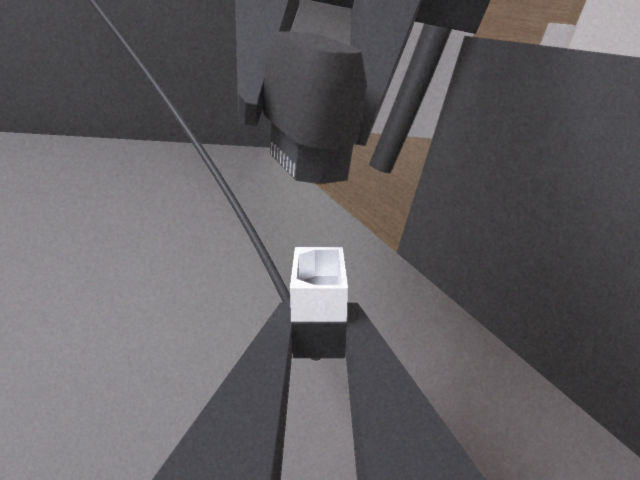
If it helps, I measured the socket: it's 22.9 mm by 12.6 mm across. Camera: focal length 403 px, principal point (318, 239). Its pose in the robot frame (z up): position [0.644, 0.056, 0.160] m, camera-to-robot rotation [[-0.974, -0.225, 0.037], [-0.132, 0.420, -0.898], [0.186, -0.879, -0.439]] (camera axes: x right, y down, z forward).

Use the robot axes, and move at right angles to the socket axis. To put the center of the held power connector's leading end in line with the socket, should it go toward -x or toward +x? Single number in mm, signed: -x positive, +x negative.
3.2

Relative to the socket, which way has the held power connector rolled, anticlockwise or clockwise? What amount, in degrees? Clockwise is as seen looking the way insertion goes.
28 deg anticlockwise

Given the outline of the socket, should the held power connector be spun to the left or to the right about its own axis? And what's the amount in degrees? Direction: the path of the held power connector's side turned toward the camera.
28 deg left

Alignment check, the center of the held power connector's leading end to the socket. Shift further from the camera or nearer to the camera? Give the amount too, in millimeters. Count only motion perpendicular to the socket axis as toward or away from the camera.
3.7 mm further

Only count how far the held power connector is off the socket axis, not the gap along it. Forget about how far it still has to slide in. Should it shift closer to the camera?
No

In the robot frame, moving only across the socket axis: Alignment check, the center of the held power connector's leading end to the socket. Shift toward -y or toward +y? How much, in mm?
4.3 mm -y

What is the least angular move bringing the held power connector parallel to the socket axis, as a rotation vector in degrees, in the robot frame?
[9, 7, -2]

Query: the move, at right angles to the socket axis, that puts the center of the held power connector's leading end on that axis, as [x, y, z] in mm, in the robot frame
[-3.2, -4.3, 0.5]

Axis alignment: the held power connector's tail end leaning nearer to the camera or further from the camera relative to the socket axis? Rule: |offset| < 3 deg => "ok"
Nearer

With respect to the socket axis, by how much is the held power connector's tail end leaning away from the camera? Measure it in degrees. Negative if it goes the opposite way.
-10

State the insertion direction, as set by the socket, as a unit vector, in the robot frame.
[-0.19, 0.03, -0.98]

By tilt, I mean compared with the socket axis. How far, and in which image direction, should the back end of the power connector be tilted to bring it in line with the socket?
6° to the left
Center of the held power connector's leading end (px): (304, 164)
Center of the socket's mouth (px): (318, 265)
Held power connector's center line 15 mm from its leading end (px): (309, 105)
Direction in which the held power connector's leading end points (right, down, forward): [-0.11, 0.83, 0.55]
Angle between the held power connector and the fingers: 75 deg
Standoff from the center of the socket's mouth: 30.9 mm
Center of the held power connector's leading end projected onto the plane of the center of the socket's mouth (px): (305, 271)
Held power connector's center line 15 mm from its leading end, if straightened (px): (303, 103)
